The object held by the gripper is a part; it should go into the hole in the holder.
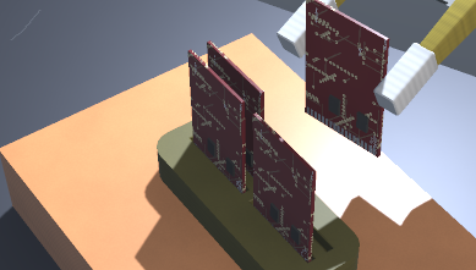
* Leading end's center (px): (341, 133)
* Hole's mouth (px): (299, 218)
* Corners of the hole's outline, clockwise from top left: (267, 191), (274, 187), (333, 247), (326, 251)
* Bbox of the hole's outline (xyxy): [267, 187, 333, 251]
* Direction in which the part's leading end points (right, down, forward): [0.01, 0.69, 0.73]
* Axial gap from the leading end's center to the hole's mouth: 40 mm
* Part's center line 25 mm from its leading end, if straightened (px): (345, 86)
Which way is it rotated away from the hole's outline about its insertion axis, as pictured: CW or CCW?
CCW
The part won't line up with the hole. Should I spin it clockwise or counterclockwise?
Spin it 10.0° clockwise.
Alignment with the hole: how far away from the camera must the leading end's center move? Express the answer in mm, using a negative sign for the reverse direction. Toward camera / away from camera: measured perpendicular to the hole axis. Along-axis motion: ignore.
-10
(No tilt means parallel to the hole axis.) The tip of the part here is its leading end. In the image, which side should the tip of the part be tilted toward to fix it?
Left
